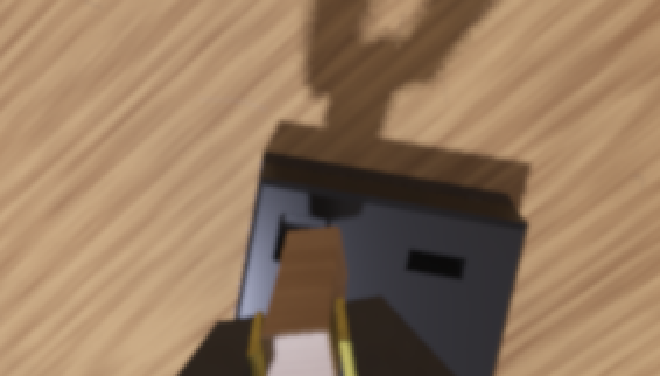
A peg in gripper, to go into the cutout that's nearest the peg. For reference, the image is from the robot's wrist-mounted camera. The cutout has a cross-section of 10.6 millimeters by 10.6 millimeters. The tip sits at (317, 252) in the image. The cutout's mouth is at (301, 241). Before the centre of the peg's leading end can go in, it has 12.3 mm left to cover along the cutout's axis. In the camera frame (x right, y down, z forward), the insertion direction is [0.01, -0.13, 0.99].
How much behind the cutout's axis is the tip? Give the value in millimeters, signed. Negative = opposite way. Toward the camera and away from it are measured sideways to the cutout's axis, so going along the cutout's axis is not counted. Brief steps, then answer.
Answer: Tip at (317, 252), cutout at (301, 241)
Gap along the axis ≈ 12.3 mm
Pushed straight in, it lands at (316, 228)
Its miss has a component of 12.1 px toward the viewer
Scale that way ≈ 4.59 px/mm
Offset = 12.1 / 4.59 = 2.6 mm
Answer: -2.6
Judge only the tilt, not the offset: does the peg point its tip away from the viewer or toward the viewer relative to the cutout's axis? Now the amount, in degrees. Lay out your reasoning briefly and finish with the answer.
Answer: Tip at (317, 252)
30 mm back along its center line: (302, 343)
If it were straight, that would be at (322, 333)
The difference has a component of 9.9 px away from the viewer
At about 6.25 px/mm, that's 9.9 / 6.25 = 1.6 mm
Its rear end leans asin(1.6 / 30) = 3° that way, so its tip points toward the viewer
Answer: toward, 3°
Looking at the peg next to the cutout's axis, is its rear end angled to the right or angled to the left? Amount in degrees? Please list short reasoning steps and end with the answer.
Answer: Tip at (317, 252)
30 mm back along its center line: (302, 343)
If it were straight, that would be at (322, 333)
The difference has a component of 20.5 px to the left
At about 6.64 px/mm, that's 20.5 / 6.64 = 3.1 mm
Its rear end leans asin(3.1 / 30) = 6° that way, so its tip points to the right
Answer: left, 6°
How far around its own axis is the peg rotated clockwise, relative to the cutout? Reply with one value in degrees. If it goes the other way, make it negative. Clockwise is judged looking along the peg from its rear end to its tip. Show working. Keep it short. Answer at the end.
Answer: Across its tip, its midline runs from (293, 255) to (341, 250)
Matched to the cutout, that would run from (293, 247) to (341, 257)
So it's rolled about 19° anticlockwise
Answer: -19
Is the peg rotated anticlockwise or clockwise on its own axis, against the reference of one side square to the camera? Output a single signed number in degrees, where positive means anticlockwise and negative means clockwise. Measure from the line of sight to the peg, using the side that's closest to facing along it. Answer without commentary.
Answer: 18
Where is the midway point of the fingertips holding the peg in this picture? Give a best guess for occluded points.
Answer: (302, 324)
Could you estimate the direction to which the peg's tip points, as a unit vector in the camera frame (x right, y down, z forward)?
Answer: [0.11, -0.18, 0.98]
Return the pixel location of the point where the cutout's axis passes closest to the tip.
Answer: (301, 266)
